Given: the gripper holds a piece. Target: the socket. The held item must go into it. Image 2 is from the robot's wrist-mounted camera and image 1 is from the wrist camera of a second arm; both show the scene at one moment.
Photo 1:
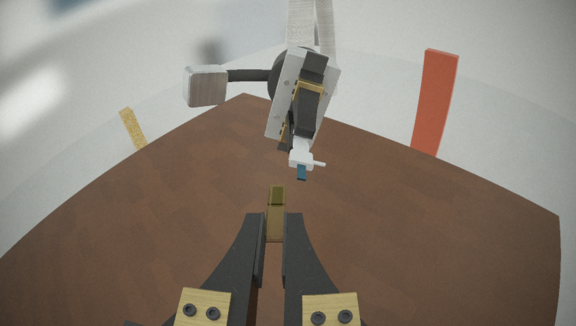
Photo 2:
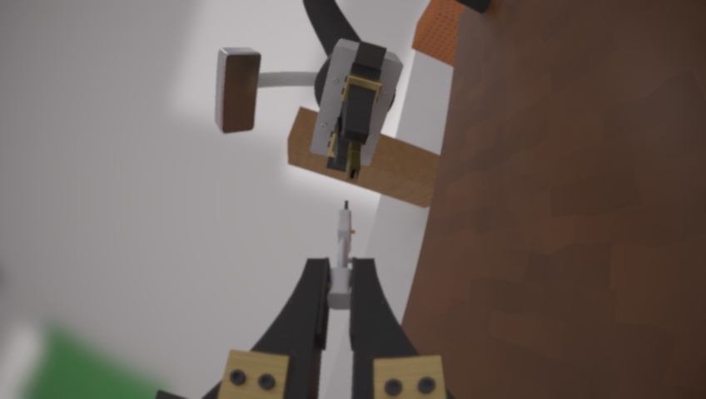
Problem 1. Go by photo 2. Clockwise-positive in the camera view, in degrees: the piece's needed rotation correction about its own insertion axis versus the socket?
16°
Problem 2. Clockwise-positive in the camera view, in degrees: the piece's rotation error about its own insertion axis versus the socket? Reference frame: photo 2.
-16°
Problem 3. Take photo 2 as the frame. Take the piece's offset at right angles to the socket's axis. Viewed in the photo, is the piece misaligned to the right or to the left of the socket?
Left
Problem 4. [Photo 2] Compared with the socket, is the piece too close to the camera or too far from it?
Too far
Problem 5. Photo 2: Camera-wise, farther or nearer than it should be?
Farther
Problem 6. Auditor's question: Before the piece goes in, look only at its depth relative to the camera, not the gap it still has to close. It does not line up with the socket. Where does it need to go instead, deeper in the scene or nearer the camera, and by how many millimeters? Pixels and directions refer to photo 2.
Nearer the camera, 12.0 mm
